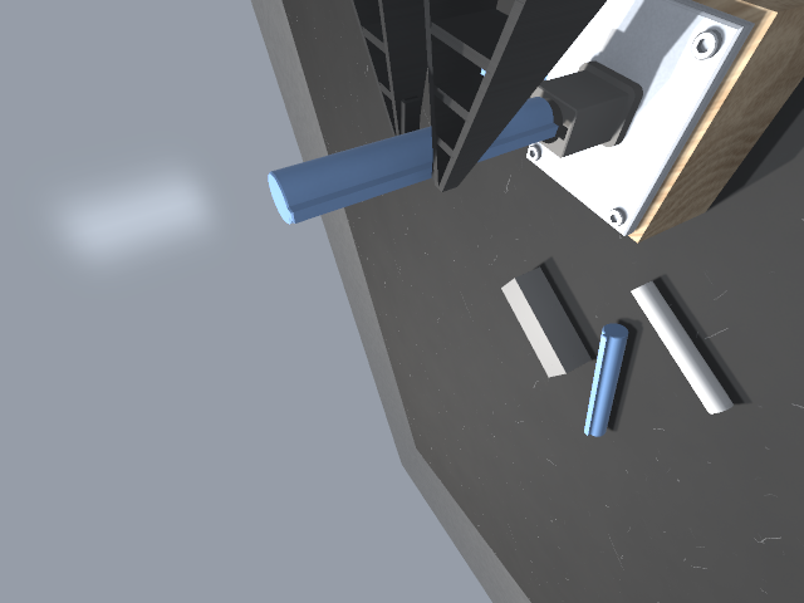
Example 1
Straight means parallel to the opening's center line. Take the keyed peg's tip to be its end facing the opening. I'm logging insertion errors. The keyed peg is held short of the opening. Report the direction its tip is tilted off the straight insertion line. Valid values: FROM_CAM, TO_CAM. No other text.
FROM_CAM
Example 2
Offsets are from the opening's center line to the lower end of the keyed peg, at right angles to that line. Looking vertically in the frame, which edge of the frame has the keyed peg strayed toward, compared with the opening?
The top edge
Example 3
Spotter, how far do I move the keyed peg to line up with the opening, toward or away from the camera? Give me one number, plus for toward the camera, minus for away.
-1.0 mm
